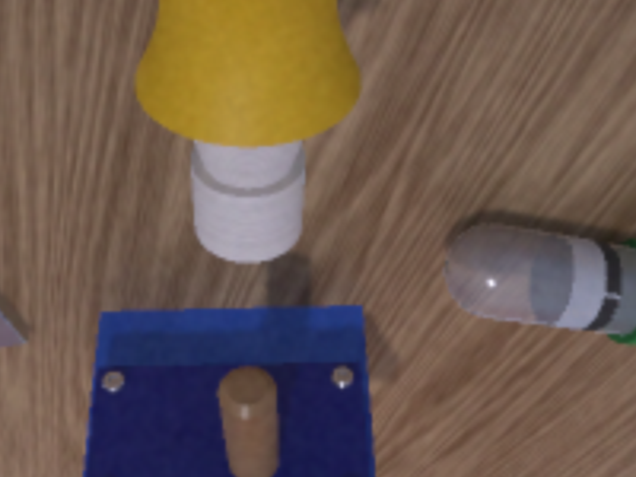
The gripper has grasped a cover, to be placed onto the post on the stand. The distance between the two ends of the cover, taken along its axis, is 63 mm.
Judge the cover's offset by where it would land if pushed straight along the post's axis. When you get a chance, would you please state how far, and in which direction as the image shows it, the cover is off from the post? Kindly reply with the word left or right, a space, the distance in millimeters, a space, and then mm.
right 2.6 mm
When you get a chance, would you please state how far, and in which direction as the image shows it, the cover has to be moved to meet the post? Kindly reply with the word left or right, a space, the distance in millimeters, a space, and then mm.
left 2.6 mm
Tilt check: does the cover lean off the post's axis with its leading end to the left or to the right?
left
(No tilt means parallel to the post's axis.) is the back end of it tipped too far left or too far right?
right
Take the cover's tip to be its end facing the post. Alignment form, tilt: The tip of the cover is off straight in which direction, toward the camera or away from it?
The tip is off straight by 4° toward the camera.
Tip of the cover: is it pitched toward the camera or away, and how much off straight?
Toward, 4°
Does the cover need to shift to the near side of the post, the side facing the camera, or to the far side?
near
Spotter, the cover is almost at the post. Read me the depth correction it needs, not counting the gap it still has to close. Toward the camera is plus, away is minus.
+6.4 mm
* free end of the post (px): (247, 387)
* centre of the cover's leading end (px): (248, 224)
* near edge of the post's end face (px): (248, 405)
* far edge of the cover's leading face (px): (245, 187)
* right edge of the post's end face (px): (267, 385)
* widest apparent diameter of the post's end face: 41 px
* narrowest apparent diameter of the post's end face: 35 px
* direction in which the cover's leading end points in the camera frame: [0.00, 0.59, 0.80]
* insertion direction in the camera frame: [0.04, 0.53, 0.85]
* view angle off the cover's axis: 45°
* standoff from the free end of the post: 4.66 cm
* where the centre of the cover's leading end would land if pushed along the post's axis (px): (256, 361)
